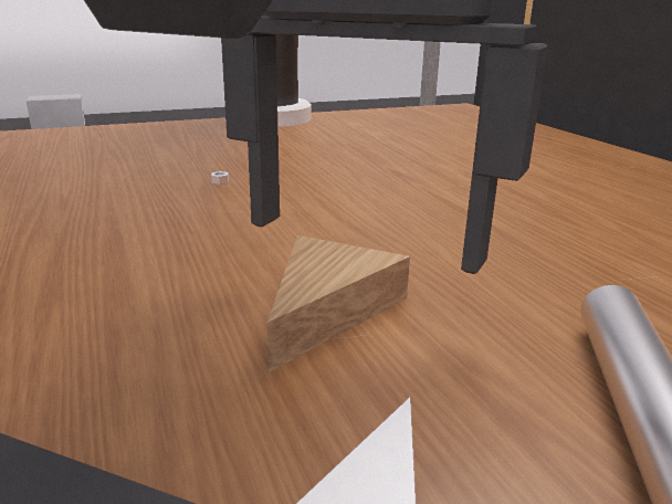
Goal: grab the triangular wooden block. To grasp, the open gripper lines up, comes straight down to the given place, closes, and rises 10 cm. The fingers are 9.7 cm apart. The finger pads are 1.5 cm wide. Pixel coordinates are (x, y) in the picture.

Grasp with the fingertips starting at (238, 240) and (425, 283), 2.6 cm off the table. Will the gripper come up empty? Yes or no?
Yes
